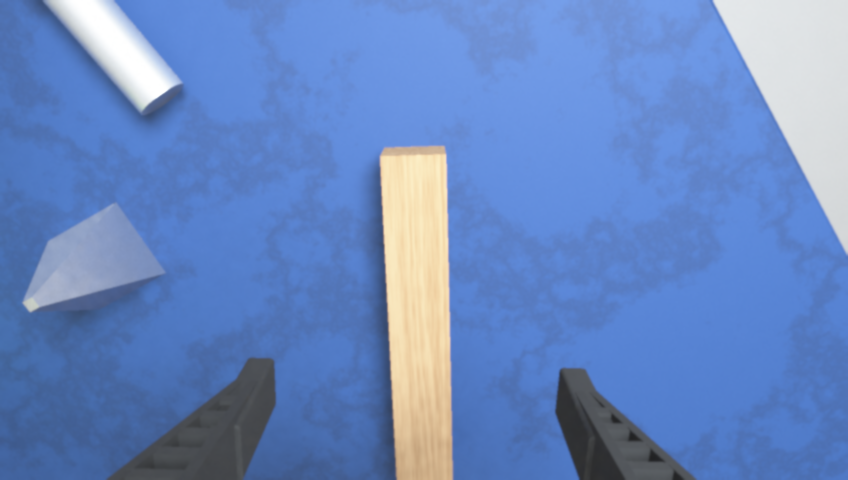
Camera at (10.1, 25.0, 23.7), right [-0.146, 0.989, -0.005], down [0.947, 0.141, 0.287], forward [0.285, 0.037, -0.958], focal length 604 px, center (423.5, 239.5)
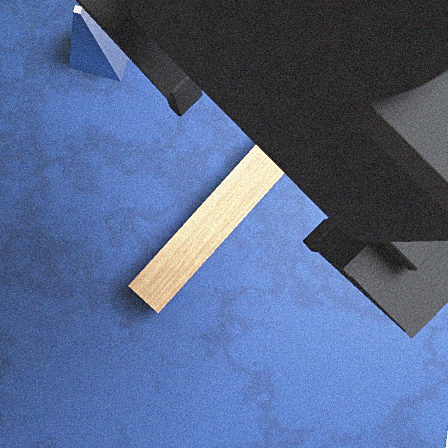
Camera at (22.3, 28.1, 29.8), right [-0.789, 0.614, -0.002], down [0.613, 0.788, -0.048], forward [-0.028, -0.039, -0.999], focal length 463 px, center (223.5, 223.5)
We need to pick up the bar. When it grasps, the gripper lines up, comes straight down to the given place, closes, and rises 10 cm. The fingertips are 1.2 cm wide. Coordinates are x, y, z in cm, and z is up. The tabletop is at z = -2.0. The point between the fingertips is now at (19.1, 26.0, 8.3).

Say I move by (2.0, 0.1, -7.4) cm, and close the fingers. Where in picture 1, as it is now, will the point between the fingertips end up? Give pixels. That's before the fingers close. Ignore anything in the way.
(416, 336)

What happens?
The fingers miss it, and close on air.

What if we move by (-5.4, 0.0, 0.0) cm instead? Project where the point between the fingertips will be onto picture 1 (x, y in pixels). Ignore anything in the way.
(445, 204)
